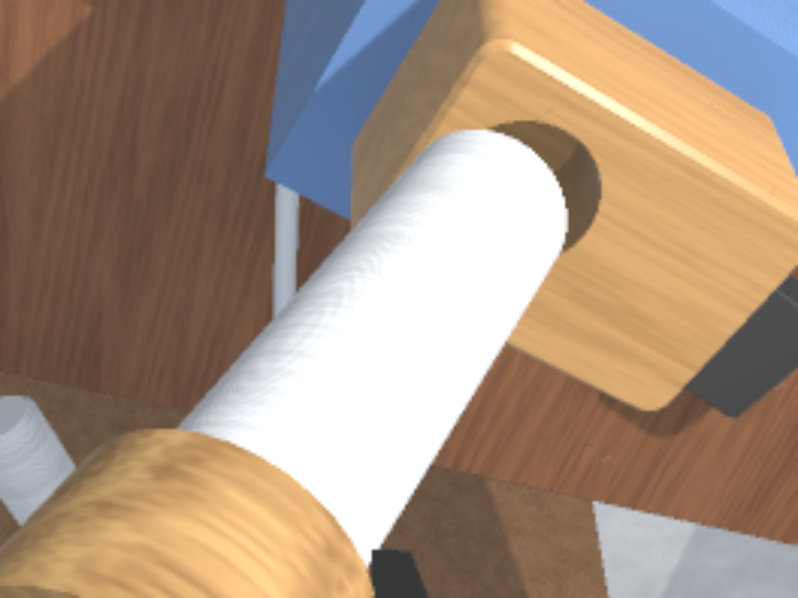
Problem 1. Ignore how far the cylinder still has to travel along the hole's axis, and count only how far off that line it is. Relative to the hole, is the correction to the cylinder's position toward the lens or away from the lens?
Away from the lens
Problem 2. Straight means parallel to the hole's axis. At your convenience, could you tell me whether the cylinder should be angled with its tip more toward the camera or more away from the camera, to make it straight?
Toward
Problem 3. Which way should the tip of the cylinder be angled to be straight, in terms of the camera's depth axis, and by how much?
Toward the camera, 8°
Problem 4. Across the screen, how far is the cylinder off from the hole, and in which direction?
5.5 mm to the left
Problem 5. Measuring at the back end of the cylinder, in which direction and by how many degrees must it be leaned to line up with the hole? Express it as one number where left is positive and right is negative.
-21°
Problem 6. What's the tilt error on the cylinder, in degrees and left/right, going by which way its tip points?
21° right
